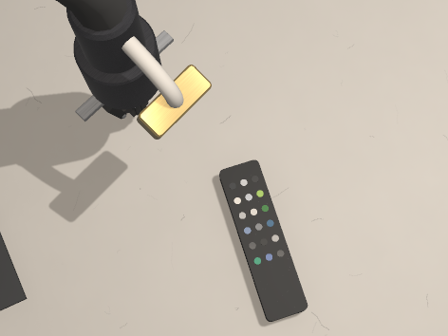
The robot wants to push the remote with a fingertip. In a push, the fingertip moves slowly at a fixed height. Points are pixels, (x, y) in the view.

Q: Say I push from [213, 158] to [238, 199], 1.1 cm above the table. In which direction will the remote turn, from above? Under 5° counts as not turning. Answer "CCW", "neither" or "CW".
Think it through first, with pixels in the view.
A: In the view, it goes mostly down.
The center of mass is at [262, 239].
The push's line passes through the center of mass.
Pushing down, through the center of mass, slides it with almost no turn.
Answer: neither
